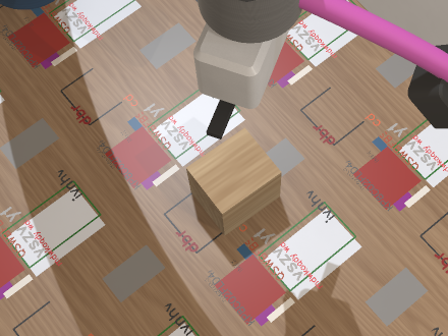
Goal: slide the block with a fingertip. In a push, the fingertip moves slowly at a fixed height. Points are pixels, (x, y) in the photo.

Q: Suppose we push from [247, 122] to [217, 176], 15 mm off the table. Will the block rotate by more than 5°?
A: Yes
